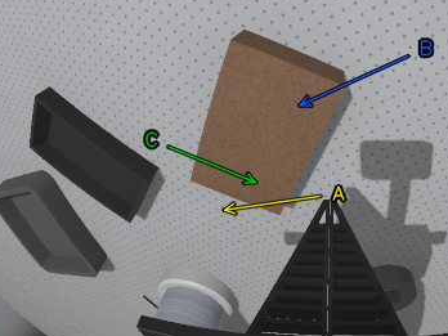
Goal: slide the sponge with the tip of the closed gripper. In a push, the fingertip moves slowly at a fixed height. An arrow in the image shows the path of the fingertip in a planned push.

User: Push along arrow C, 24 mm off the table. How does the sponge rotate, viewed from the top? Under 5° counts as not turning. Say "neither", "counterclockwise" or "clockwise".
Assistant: counterclockwise
